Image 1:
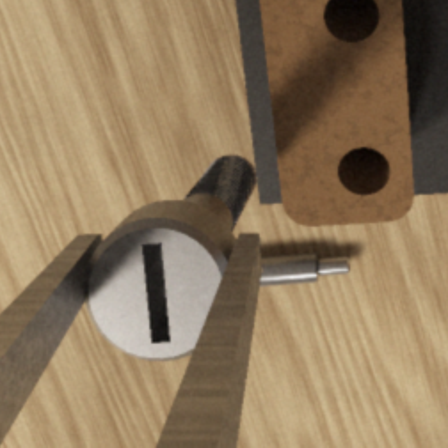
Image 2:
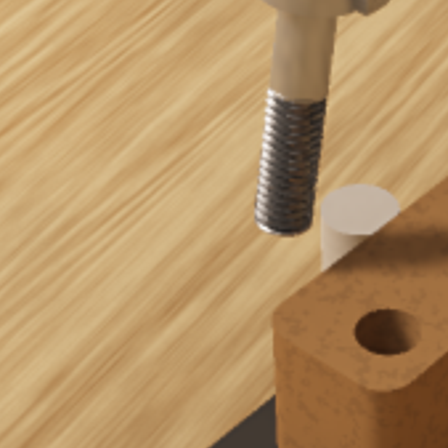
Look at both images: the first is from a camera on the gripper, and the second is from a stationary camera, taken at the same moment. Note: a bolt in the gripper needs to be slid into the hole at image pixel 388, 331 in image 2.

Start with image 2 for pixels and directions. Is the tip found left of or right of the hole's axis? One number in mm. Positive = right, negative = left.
-20

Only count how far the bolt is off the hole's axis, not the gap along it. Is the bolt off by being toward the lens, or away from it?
Away from the lens, 24 mm.

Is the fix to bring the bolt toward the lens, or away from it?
Toward the lens, 24 mm.

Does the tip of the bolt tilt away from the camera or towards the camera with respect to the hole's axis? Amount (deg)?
towards, 6°

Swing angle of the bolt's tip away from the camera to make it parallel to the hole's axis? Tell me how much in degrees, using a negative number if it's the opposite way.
6
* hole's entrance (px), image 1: [364, 171]
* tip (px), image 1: [232, 178]
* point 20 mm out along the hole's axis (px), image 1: [362, 211]
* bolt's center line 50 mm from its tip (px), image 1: [175, 263]
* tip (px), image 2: [282, 221]
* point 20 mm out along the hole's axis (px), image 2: [386, 248]
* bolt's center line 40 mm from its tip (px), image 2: [304, 42]
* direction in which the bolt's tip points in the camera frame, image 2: [-0.10, 0.93, 0.36]
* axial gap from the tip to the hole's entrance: 8 mm
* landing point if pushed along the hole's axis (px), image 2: [284, 252]
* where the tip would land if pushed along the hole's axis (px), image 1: [238, 164]

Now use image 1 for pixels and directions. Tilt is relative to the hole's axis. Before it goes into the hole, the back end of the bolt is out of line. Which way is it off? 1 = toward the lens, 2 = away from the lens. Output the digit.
1

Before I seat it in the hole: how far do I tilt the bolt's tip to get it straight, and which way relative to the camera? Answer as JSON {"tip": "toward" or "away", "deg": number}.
{"tip": "toward", "deg": 10}
